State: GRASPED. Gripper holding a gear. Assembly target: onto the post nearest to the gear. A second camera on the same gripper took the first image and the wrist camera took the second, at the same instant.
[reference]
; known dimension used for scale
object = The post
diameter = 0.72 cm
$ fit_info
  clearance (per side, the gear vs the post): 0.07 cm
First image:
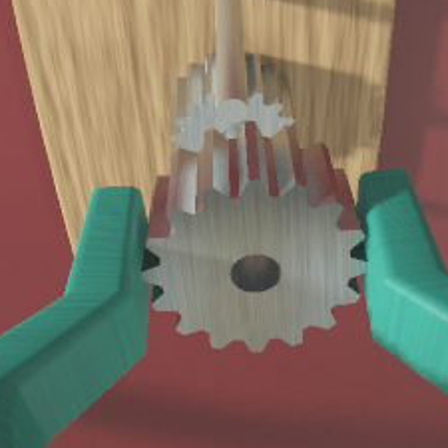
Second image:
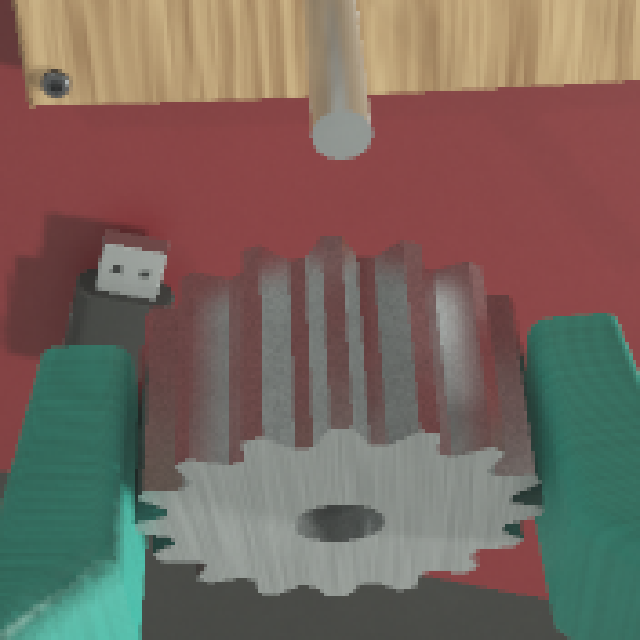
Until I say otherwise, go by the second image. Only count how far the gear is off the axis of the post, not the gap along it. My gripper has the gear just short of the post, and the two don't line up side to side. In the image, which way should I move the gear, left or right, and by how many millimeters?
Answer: Right, 2.9 mm

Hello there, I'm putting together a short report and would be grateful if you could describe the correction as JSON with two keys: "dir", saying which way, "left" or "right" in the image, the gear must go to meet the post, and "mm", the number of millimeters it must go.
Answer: {"dir": "right", "mm": 2.9}

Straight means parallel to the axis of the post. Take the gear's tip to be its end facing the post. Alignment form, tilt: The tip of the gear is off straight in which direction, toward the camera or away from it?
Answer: The tip is off straight by 14° toward the camera.

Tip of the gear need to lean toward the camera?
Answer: No

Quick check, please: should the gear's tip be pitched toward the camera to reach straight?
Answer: No

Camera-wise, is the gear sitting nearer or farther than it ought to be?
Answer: farther

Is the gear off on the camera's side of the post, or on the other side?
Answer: the other side
